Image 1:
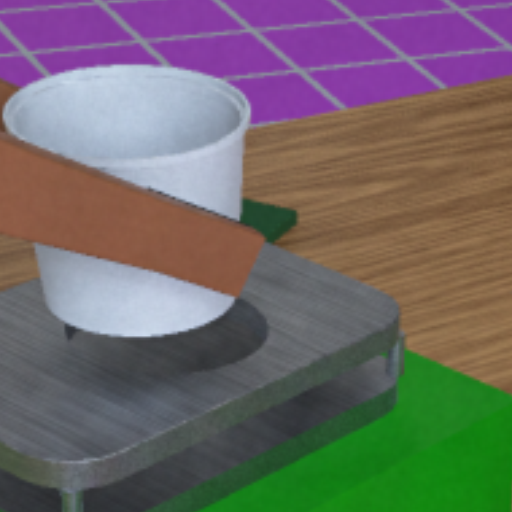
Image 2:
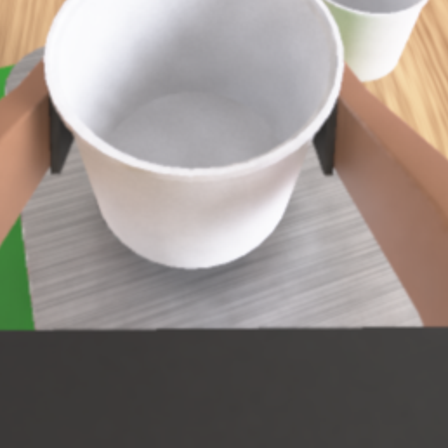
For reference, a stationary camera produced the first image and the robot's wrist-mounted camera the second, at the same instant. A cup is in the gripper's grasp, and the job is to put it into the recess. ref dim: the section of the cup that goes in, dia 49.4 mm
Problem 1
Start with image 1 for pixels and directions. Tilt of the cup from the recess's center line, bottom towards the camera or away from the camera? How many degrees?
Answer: 1° away
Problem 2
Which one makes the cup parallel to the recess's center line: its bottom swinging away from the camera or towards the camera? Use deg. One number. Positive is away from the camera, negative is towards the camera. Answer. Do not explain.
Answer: -1
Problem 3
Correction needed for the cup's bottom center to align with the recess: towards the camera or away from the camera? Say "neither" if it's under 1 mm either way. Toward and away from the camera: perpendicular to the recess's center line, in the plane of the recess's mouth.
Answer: Away
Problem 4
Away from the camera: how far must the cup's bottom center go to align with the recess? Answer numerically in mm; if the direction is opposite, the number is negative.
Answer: 3.4
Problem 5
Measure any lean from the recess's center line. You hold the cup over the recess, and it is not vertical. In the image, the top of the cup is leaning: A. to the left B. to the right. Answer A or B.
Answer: A
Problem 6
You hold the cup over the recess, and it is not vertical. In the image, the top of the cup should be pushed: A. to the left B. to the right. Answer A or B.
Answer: B
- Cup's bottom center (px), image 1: (141, 292)
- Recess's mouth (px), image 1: (167, 326)
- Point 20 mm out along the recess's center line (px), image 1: (165, 256)
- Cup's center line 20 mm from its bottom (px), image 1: (135, 220)
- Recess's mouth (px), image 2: (192, 171)
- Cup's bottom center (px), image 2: (193, 170)
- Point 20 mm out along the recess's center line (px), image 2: (193, 126)
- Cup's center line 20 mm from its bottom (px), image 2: (194, 124)
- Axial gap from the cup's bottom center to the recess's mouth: 11.6 mm
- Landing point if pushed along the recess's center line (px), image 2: (193, 195)
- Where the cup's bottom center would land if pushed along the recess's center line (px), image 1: (142, 332)
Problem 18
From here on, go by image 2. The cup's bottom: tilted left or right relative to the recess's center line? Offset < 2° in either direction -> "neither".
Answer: neither
